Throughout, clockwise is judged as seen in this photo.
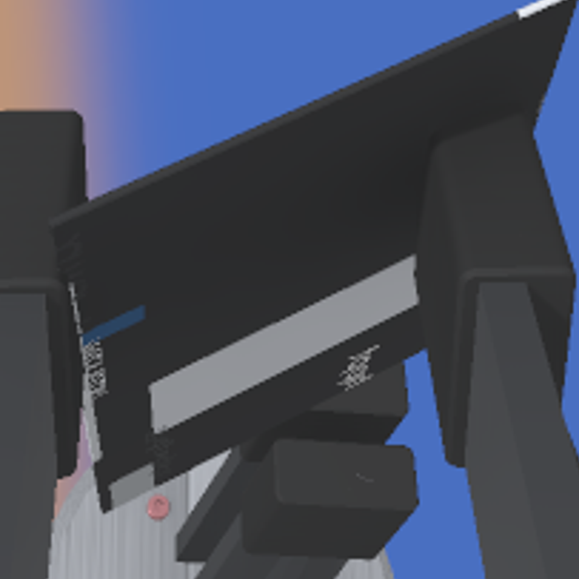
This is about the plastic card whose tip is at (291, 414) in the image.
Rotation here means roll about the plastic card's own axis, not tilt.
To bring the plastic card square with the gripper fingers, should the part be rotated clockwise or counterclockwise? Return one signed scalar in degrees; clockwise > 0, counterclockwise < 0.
25

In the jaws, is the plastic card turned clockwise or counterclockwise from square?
counterclockwise
